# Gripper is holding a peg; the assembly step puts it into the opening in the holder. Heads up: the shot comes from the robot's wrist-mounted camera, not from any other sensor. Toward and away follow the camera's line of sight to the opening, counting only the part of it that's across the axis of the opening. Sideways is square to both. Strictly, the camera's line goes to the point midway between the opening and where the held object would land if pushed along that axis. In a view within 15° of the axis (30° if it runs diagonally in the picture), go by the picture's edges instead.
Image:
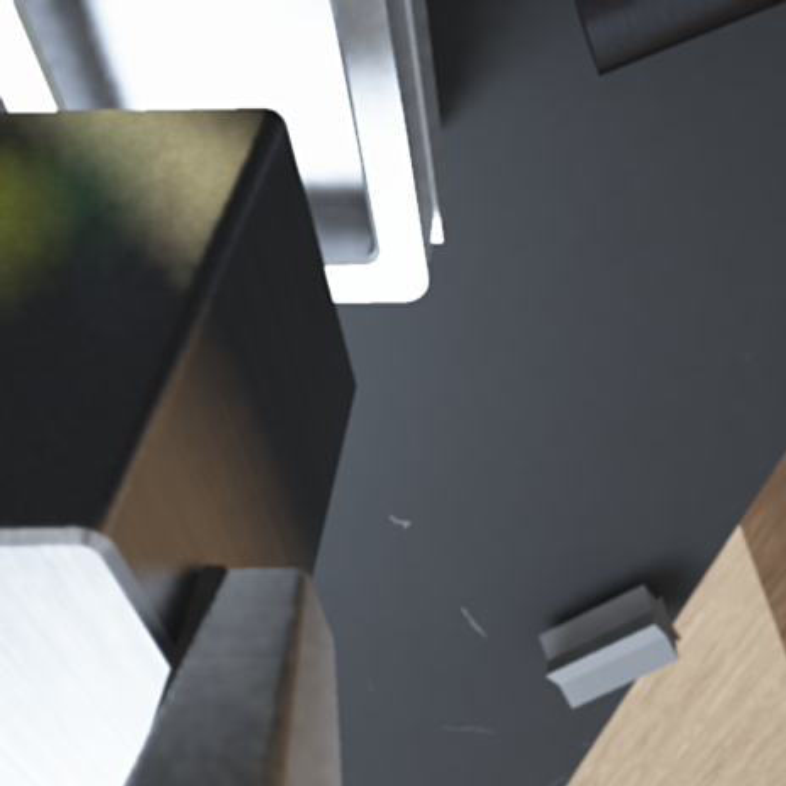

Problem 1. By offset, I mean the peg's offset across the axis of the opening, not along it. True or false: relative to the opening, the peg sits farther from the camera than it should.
False

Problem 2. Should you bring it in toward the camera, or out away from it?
Out away from it

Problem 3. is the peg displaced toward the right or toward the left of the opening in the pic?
toward the right

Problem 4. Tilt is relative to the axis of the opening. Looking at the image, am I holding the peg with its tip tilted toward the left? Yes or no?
No

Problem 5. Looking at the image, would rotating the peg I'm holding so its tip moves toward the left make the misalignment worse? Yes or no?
No

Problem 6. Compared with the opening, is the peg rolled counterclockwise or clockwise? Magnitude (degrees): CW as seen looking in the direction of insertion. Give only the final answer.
Counterclockwise, 1°
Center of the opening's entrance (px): (215, 139)
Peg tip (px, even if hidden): (169, 267)
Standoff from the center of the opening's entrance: 32.6 mm
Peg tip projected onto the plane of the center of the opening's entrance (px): (222, 137)
